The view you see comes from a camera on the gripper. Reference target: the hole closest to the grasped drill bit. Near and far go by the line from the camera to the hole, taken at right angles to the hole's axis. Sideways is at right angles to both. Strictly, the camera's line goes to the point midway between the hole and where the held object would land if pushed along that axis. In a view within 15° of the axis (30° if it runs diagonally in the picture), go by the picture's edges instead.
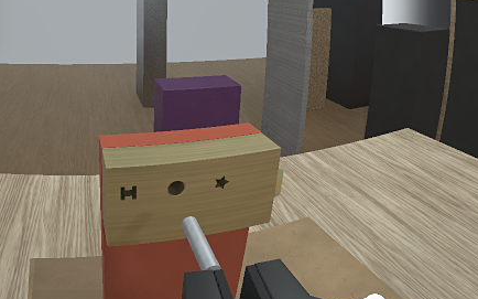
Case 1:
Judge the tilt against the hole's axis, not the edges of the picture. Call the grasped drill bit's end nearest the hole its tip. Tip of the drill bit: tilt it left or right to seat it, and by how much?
Left by 2°
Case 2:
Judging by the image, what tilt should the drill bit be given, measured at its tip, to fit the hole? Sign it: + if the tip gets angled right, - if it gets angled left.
-2°
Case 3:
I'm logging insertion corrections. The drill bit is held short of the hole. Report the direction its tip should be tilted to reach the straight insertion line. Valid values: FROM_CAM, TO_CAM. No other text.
FROM_CAM
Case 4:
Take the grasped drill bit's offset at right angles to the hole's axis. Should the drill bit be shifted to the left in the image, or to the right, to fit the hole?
It should be shifted to the right.
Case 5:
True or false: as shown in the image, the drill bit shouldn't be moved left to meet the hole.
True
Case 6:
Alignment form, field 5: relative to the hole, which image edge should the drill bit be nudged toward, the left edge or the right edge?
Right edge
